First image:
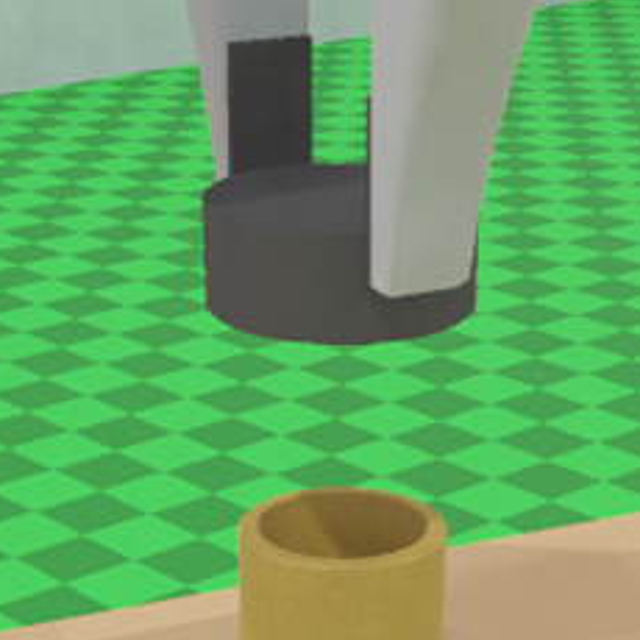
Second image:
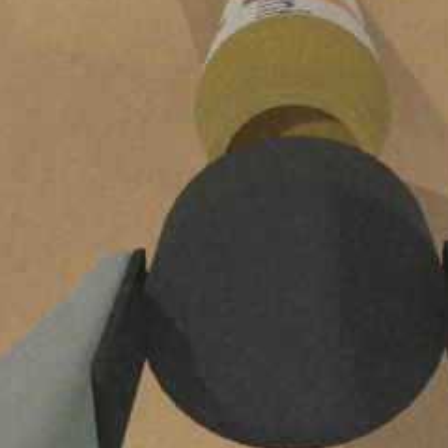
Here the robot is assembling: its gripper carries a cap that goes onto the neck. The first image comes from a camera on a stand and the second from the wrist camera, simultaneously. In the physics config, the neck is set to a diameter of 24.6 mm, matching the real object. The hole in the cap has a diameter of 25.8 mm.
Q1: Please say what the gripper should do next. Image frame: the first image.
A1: It's lined up and straight, so guide it straight on.
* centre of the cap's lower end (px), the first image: [340, 303]
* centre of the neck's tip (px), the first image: [342, 524]
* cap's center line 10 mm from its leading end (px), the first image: [340, 214]
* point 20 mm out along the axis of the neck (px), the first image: [343, 360]
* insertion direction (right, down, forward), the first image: [-0.01, 0.88, 0.47]
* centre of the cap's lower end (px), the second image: [296, 262]
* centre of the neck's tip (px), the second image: [294, 172]
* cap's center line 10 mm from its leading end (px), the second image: [297, 311]
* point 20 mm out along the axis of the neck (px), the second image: [294, 237]
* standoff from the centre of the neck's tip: 2.7 cm
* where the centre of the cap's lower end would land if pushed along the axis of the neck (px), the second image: [295, 170]
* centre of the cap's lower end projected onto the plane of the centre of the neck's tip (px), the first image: [340, 524]
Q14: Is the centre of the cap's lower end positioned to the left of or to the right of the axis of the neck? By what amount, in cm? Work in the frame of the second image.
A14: 0.0 cm
